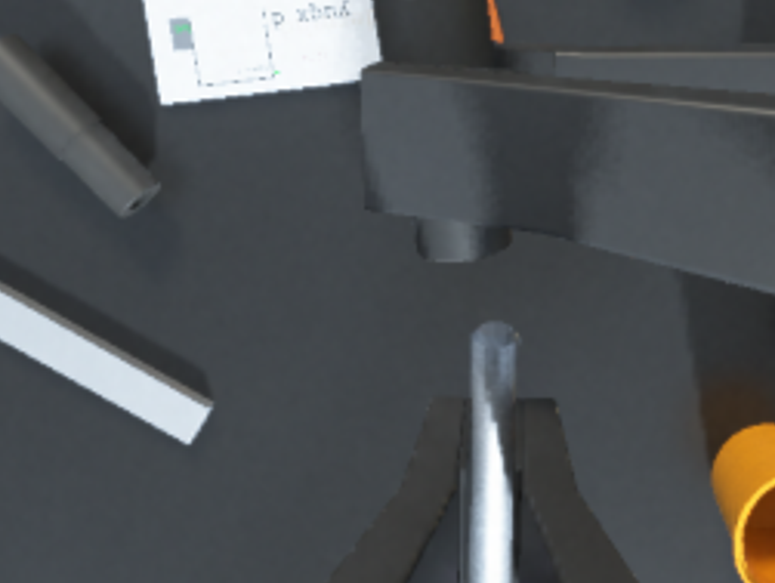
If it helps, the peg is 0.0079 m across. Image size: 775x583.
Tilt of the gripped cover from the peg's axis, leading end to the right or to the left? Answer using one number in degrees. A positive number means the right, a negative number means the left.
+8
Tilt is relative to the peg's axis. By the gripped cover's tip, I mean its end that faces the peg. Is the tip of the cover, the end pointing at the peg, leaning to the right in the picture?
Yes
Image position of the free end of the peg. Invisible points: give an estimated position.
[495, 329]
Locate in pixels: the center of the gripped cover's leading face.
[465, 245]
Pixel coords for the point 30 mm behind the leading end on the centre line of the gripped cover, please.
[437, 53]
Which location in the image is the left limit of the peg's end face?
[478, 329]
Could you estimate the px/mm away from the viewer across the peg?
2.8
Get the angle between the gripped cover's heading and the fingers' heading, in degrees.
98°
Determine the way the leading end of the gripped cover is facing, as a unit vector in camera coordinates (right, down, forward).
[0.11, 0.94, 0.32]
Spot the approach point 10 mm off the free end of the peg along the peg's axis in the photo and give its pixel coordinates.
[496, 271]
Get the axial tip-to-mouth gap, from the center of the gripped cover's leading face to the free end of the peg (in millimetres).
13.8 mm
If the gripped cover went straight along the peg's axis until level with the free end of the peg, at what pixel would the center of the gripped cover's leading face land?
[465, 325]
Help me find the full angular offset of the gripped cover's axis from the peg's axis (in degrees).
8°
